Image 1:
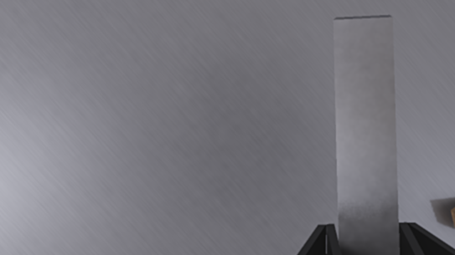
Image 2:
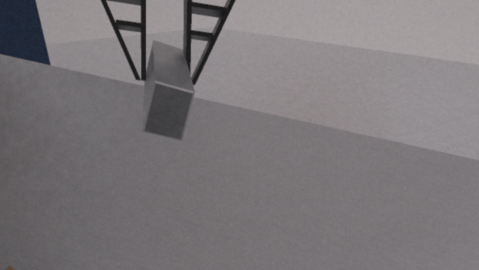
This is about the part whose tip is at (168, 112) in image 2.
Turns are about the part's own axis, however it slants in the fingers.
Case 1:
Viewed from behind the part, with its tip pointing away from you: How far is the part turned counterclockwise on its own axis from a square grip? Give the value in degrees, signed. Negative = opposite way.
11.4
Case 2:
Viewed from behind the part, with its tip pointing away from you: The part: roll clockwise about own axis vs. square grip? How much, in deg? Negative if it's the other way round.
-11.4
